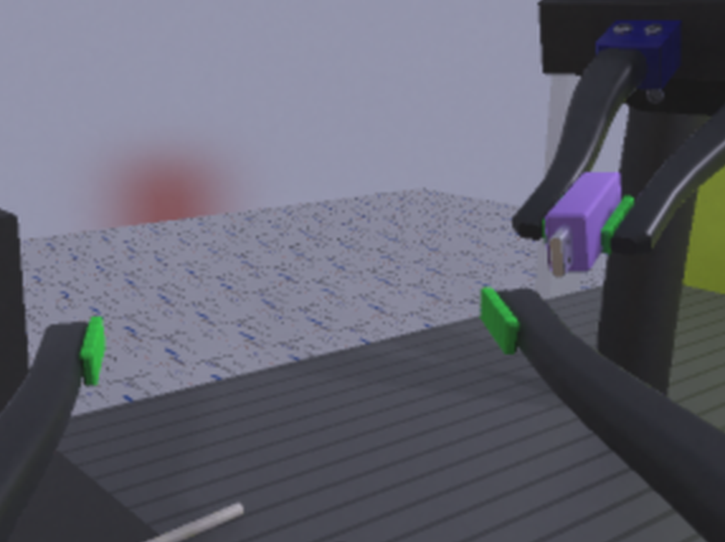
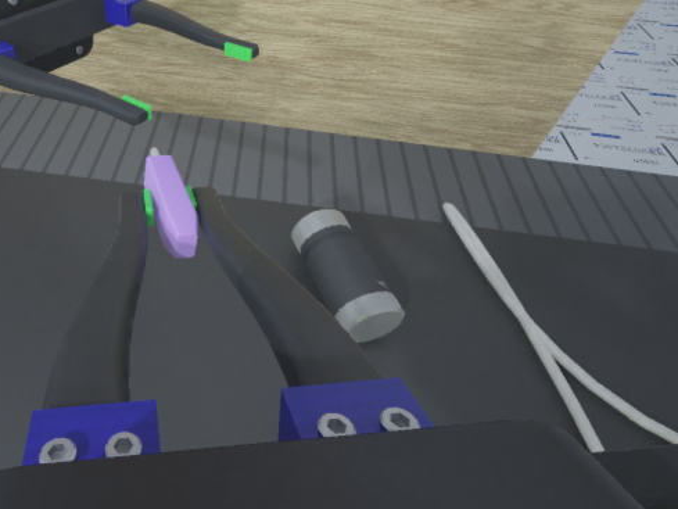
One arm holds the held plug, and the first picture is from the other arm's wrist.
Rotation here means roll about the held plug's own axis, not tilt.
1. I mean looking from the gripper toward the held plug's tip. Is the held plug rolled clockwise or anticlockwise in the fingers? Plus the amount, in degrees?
6 deg clockwise
